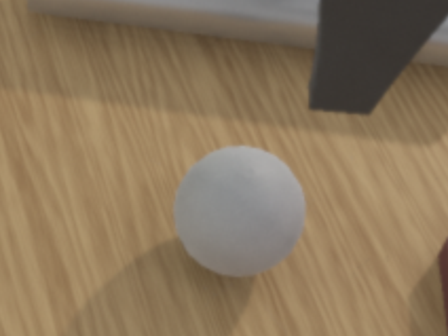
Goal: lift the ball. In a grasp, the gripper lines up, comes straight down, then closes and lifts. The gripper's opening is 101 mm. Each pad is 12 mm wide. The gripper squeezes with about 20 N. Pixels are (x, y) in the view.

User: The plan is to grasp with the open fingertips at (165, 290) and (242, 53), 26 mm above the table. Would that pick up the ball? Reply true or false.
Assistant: false
